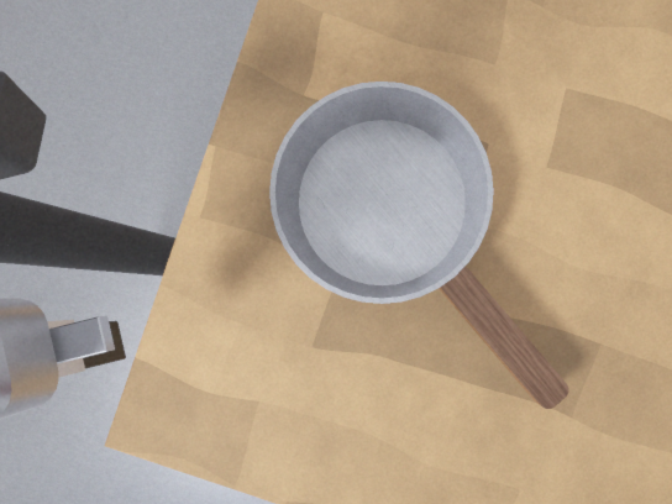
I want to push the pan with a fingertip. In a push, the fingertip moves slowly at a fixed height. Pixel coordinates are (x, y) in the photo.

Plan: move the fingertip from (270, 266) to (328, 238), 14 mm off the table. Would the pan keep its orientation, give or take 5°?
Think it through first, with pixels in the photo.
In the photo, it goes mostly right.
The center of mass is at (389, 208).
The push's line passes through the center of mass.
Pushing right, through the center of mass, slides it with almost no turn.
Answer: Yes.
